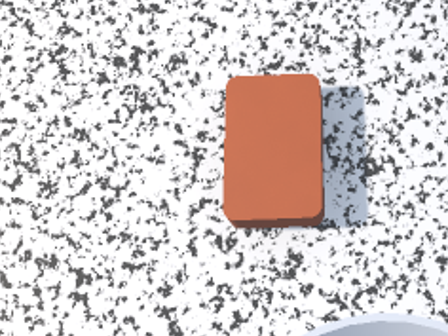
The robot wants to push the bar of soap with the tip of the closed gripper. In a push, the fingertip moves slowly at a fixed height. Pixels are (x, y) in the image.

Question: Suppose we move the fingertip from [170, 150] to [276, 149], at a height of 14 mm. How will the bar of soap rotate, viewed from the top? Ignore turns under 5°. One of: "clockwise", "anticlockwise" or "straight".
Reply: straight
